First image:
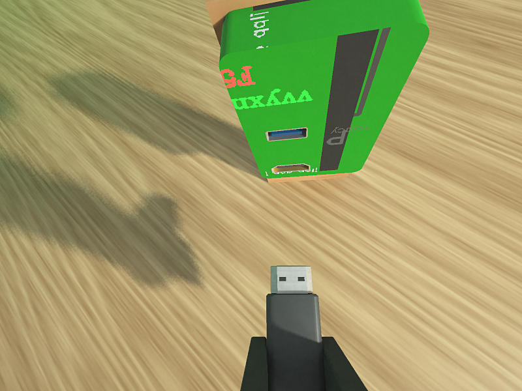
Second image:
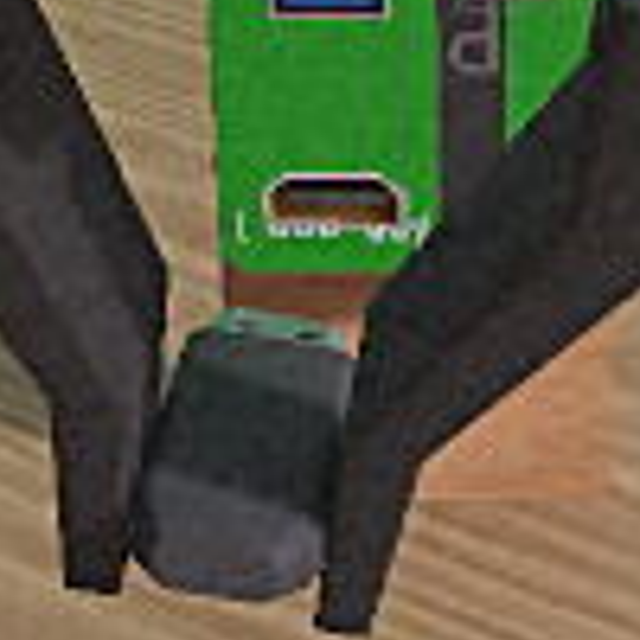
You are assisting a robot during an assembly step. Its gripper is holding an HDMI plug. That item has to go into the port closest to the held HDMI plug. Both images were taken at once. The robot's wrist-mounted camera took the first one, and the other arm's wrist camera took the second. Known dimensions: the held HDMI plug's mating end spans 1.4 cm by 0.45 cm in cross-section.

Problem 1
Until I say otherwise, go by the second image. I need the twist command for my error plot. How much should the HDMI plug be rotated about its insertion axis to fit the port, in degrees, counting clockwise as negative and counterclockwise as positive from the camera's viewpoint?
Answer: 9.8°
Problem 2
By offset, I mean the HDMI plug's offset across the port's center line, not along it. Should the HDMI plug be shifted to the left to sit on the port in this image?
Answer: No
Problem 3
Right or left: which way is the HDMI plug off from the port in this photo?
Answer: It's off to the left.
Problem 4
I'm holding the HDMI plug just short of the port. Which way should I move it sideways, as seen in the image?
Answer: Right.
